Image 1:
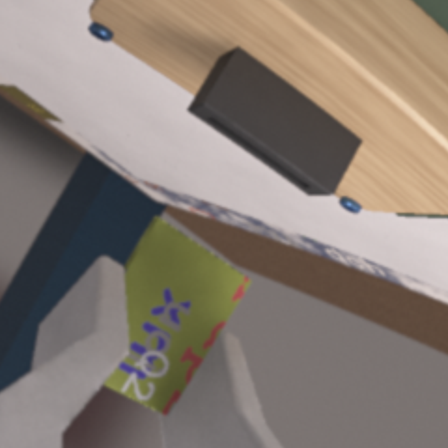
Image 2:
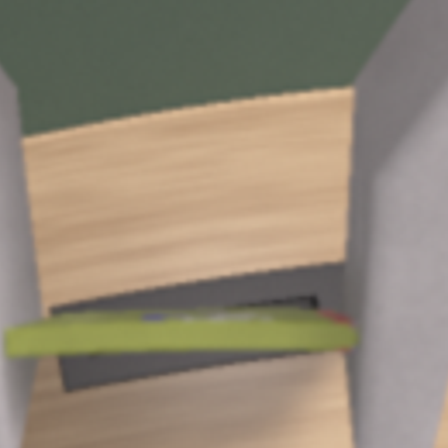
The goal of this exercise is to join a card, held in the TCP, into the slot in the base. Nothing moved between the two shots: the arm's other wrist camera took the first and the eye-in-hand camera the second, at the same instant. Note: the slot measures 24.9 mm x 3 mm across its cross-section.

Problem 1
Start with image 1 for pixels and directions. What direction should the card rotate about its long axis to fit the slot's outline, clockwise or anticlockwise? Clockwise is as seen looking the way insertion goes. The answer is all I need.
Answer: anticlockwise

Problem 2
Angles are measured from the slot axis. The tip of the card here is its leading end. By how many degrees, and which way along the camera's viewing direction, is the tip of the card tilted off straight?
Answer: 2° toward the camera

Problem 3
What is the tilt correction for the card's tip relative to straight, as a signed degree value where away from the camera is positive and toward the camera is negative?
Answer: +2°
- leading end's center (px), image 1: (205, 249)
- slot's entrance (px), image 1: (260, 153)
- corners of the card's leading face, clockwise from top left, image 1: (155, 215), (159, 217), (252, 280), (247, 278)
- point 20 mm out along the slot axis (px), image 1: (210, 239)
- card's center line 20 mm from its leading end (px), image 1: (151, 337)
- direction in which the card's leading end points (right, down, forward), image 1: [0.52, -0.85, -0.08]
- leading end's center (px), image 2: (197, 320)
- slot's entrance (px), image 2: (203, 324)
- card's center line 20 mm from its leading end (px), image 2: (188, 329)
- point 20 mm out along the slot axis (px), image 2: (197, 321)
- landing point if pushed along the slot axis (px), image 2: (203, 323)
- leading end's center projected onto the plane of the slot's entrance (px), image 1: (260, 153)

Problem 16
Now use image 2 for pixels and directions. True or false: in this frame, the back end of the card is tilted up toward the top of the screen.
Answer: False
